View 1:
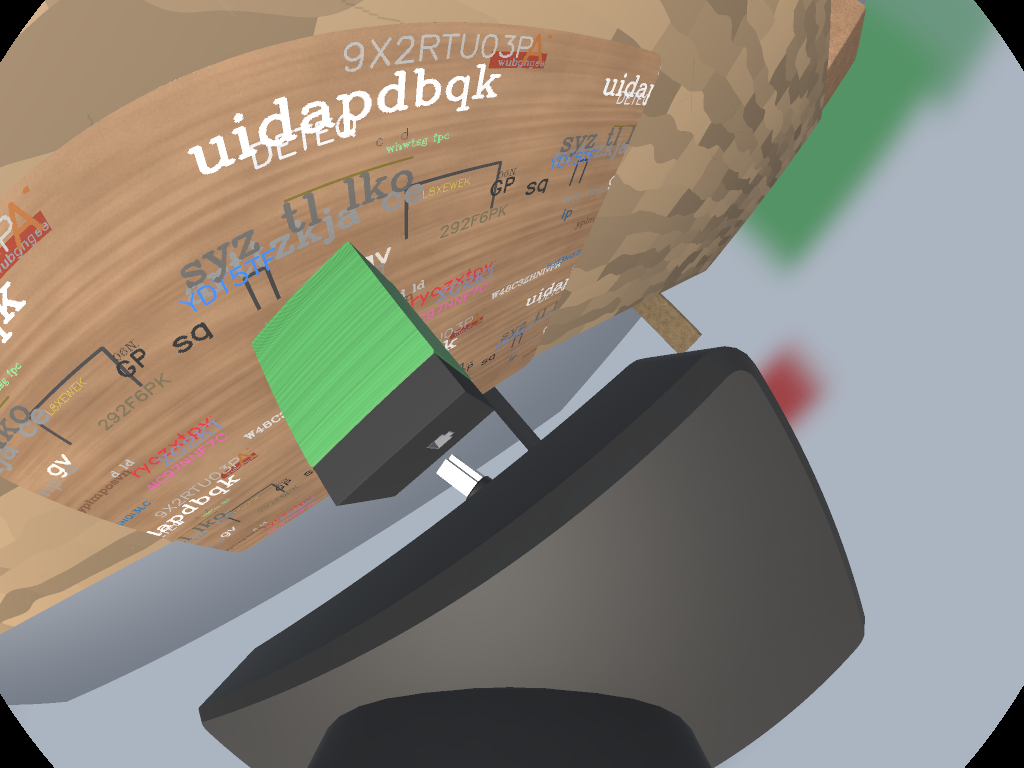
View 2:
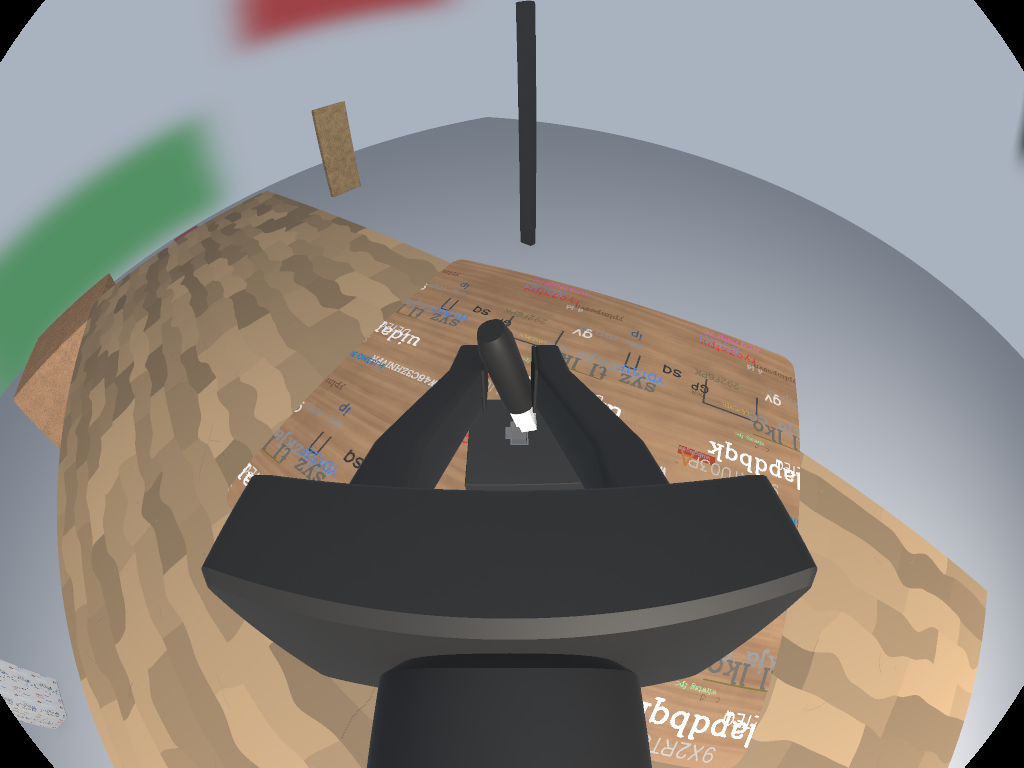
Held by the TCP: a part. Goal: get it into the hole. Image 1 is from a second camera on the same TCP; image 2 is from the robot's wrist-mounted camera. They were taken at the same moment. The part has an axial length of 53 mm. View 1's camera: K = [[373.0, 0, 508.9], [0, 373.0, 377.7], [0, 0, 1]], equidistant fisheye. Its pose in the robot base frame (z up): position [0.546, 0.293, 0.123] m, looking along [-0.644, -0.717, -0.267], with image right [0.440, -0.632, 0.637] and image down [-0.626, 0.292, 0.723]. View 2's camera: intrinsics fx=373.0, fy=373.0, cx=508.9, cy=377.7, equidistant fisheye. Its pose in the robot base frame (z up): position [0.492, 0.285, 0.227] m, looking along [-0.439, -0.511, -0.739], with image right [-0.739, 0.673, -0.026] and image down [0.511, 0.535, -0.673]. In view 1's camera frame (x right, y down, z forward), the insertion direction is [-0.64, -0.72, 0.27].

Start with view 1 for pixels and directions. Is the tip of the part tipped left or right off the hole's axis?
Left
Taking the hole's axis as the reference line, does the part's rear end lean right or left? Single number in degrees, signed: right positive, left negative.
+15
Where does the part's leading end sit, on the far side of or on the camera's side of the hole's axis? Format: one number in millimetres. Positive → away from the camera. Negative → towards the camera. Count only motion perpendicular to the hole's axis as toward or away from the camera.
+1.9
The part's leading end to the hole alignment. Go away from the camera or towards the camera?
Towards
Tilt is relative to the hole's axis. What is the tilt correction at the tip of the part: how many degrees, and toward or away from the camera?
4° toward the camera
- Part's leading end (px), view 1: (445, 465)
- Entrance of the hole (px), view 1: (440, 441)
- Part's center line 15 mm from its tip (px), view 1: (476, 488)
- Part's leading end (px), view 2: (528, 420)
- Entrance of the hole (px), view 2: (519, 432)
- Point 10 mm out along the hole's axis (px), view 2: (519, 419)
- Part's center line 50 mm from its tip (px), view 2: (493, 337)
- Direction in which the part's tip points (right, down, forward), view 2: [0.28, 0.65, 0.70]
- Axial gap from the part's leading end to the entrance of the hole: 8.3 mm
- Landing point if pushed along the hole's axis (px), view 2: (528, 431)
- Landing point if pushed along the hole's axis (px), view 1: (432, 448)
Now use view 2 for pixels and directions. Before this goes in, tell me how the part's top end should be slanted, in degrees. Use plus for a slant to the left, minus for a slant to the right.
-15°
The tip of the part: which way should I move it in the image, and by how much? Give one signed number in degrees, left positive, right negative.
15°
